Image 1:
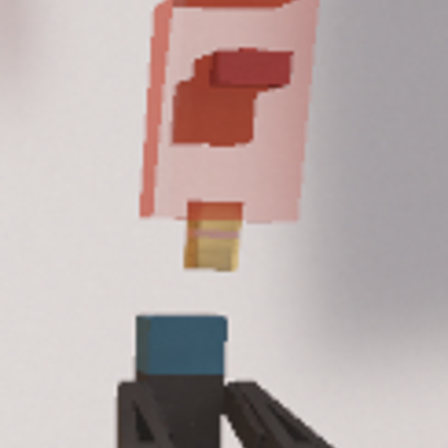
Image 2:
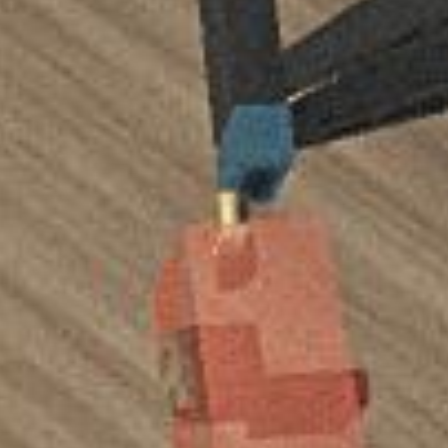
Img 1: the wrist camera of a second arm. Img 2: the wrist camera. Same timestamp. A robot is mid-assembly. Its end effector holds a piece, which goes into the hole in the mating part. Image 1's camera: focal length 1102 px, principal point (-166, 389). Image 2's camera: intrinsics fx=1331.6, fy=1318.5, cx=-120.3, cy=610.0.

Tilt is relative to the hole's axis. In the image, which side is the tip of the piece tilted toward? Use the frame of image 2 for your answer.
Left
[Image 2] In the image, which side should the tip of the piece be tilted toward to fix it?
Right
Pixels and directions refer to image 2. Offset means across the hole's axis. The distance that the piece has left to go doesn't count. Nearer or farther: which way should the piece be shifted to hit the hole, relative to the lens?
Farther
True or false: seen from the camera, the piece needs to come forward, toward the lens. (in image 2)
False
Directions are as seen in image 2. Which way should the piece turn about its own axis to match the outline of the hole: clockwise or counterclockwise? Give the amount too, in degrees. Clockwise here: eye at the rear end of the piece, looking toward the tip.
Counterclockwise, 1 deg
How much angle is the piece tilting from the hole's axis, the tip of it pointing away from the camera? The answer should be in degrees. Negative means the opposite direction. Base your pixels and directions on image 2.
1
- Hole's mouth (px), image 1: (181, 314)
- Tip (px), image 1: (210, 270)
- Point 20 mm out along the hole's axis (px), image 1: (186, 188)
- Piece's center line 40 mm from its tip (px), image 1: (230, 19)
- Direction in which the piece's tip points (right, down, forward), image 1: [-0.02, 0.99, 0.17]
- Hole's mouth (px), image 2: (257, 184)
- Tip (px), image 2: (226, 206)
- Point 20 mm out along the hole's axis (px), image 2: (271, 308)
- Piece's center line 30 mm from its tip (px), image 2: (256, 400)
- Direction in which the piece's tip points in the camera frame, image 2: [-0.07, -0.97, 0.24]
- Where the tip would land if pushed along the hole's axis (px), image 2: (222, 162)
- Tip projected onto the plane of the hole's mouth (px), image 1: (208, 311)
